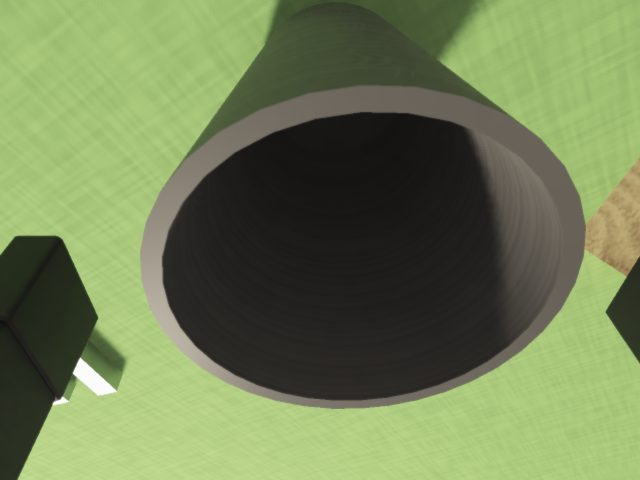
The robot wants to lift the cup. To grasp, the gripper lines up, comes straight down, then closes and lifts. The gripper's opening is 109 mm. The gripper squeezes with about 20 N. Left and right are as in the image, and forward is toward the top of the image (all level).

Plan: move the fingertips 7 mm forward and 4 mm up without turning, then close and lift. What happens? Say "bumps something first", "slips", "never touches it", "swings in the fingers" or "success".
success
